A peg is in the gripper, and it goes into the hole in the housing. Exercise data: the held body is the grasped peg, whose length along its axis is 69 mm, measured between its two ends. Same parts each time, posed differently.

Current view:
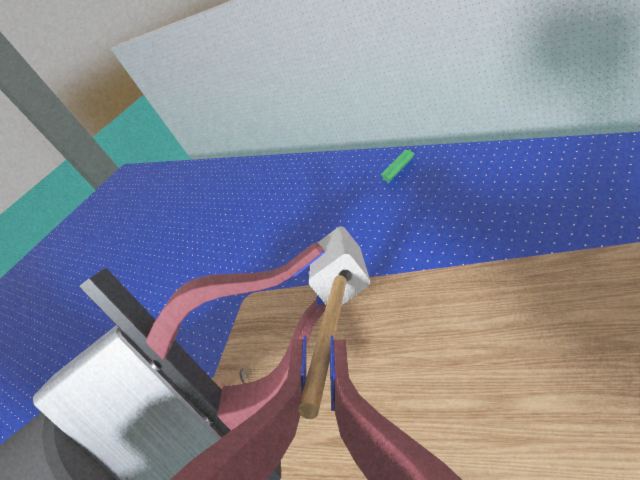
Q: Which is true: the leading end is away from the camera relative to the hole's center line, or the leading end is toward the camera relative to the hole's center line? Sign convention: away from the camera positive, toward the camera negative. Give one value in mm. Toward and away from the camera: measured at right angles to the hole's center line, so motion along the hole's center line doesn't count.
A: -0.4
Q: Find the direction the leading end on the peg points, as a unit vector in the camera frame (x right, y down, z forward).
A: [0.16, -0.36, 0.92]

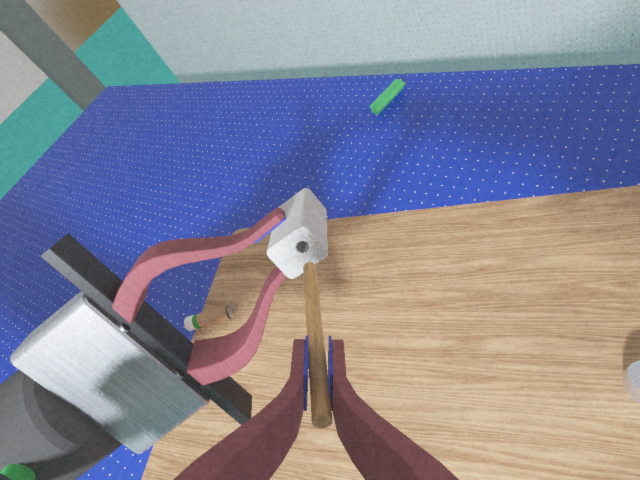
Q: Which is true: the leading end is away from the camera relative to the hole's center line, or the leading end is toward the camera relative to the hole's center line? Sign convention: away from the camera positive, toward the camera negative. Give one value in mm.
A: 2.7
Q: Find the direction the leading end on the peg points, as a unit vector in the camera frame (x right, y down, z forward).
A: [-0.06, -0.48, 0.88]
